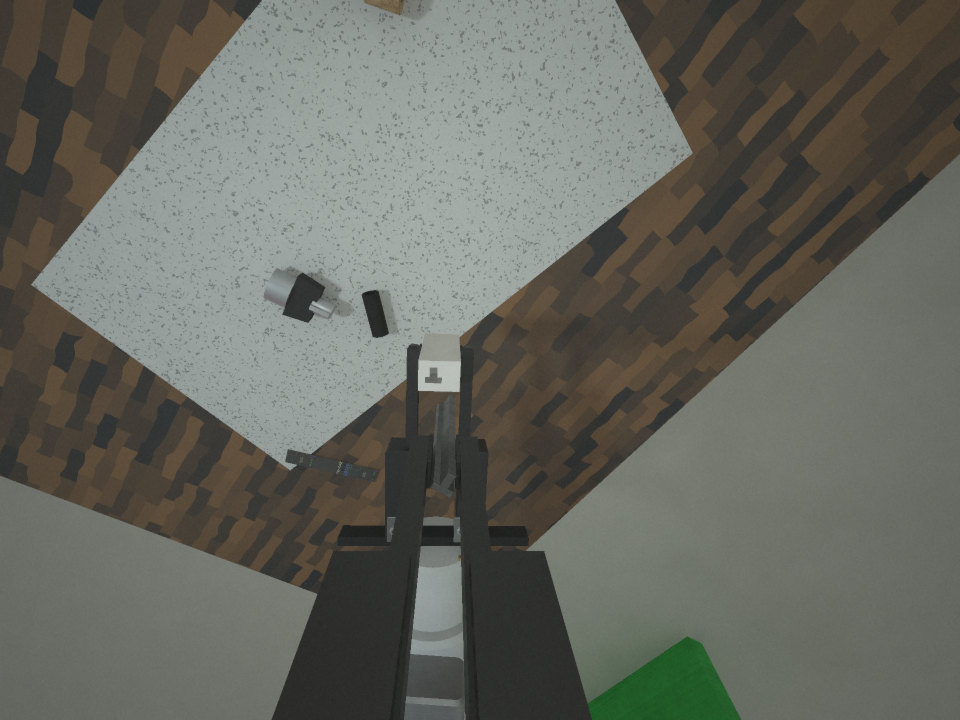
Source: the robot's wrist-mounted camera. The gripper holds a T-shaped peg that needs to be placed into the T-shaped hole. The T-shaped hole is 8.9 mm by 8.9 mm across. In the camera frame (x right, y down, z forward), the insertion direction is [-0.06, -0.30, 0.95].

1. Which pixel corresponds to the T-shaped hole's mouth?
[433, 375]

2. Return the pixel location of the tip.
[447, 402]

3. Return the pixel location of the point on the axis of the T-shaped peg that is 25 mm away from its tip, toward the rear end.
[447, 427]

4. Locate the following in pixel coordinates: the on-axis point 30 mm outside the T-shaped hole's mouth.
[430, 398]

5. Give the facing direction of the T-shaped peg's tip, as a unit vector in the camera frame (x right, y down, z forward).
[-0.06, -0.30, 0.95]

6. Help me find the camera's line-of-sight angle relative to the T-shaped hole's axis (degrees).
21

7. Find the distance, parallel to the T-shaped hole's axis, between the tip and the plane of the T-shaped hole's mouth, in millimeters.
24 mm

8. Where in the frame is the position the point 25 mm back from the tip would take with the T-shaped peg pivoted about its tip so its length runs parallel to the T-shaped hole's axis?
[447, 427]

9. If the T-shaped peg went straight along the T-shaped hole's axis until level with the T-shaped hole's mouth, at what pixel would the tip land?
[448, 383]

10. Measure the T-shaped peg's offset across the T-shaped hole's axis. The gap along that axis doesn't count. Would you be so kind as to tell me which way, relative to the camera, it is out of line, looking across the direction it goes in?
Away from the camera

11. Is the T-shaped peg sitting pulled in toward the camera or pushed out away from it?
Pushed out away from the camera, 4 mm.

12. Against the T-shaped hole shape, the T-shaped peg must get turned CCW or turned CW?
CCW

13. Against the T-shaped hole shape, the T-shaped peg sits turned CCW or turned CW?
CW

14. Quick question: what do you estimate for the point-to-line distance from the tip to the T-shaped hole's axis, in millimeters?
9

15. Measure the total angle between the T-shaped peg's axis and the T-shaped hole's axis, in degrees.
0
